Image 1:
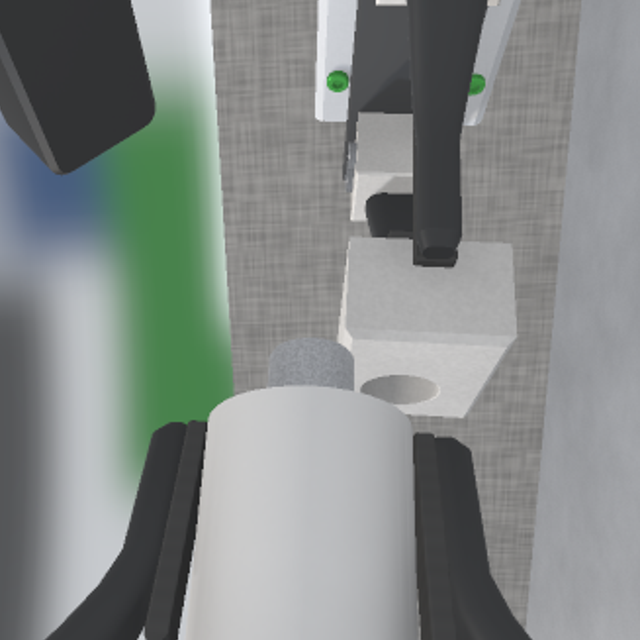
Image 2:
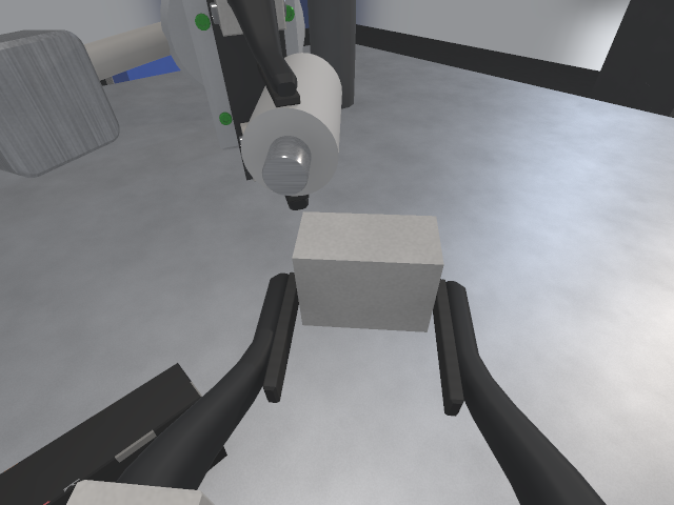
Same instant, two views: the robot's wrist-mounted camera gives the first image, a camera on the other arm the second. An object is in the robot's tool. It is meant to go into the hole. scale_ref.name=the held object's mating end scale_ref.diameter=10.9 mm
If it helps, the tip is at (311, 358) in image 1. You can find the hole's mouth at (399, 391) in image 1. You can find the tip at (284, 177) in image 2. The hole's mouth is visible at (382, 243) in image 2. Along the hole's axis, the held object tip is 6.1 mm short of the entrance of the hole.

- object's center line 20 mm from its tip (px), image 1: (305, 510)
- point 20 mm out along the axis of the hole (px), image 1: (398, 514)
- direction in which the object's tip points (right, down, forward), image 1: [0.07, -0.90, 0.42]
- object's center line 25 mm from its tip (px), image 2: (296, 129)
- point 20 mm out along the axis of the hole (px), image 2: (382, 194)
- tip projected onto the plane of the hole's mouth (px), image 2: (279, 192)
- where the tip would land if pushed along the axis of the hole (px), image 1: (314, 315)
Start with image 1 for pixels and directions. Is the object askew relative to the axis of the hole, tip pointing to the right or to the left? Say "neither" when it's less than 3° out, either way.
neither
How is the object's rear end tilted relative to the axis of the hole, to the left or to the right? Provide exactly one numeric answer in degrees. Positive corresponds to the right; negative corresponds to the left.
1.4
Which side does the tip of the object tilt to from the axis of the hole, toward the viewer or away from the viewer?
away
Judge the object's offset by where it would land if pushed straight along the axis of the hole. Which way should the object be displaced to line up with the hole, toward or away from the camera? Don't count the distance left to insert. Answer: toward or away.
away
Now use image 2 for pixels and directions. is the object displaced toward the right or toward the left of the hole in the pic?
toward the left
